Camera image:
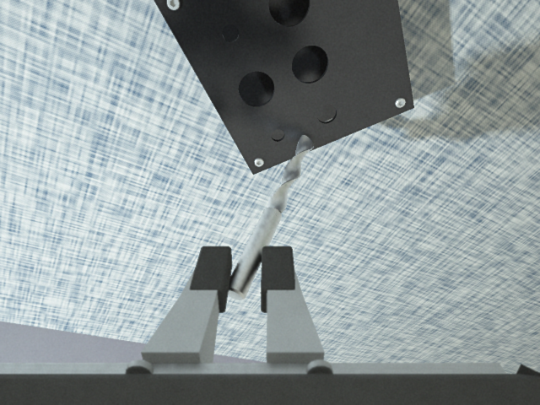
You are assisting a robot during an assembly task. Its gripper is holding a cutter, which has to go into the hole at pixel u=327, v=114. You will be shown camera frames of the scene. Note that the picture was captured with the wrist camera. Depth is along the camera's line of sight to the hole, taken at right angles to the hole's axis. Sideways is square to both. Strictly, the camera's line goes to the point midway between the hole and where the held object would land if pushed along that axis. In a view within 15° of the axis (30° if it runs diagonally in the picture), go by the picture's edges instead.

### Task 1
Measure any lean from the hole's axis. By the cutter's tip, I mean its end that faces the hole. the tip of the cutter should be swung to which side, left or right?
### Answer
left
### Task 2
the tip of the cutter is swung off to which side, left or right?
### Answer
right
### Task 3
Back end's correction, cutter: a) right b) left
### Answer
a
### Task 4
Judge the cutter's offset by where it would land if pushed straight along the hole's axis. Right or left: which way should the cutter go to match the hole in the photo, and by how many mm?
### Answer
Right, 11.9 mm
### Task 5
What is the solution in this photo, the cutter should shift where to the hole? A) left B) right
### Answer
B
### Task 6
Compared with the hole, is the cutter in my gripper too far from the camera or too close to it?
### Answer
It's too far from the camera.
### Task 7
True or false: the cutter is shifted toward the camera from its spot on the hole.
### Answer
False
